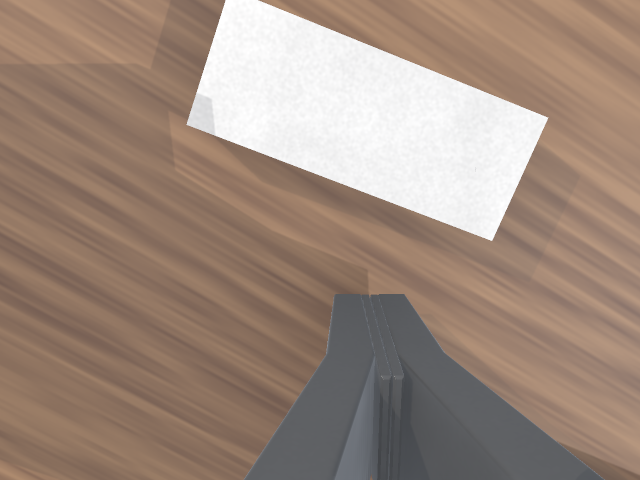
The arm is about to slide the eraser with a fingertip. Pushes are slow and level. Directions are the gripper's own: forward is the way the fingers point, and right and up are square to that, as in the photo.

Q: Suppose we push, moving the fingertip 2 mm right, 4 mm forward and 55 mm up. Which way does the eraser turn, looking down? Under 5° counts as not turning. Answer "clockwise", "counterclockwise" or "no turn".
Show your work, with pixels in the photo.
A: The push goes from (368, 344) to (383, 54).
In the photo, it goes mostly up.
The center of mass is at (363, 122).
The push's line passes right of the center of mass.
Pushing up, right of the center of mass, turns it counterclockwise.
Answer: counterclockwise

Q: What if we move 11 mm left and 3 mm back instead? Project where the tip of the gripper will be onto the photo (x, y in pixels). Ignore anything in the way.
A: (314, 352)
